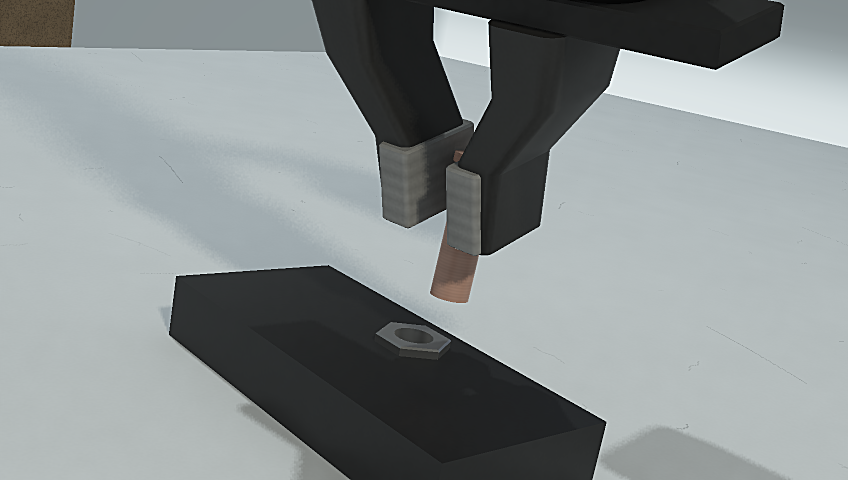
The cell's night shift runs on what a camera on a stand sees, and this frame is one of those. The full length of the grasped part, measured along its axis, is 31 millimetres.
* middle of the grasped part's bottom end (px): [449, 296]
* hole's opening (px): [413, 335]
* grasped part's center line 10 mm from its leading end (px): [459, 252]
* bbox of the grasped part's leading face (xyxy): [430, 290, 468, 303]
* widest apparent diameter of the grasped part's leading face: 39 px
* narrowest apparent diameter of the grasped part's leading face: 9 px
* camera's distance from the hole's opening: 22.8 cm
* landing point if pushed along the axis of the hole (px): [439, 347]
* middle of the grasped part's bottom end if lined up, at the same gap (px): [423, 285]
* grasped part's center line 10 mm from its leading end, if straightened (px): [457, 252]
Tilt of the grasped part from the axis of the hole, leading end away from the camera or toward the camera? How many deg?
4 degrees toward
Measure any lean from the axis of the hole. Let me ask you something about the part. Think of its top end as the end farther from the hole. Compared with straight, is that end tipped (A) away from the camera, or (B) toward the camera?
A
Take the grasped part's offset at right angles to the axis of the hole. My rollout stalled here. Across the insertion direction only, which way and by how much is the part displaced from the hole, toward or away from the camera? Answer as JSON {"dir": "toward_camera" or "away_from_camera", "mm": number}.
{"dir": "toward_camera", "mm": 4.4}
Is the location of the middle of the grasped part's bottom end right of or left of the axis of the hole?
right
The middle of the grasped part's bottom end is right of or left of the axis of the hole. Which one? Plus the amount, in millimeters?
5.9 mm right
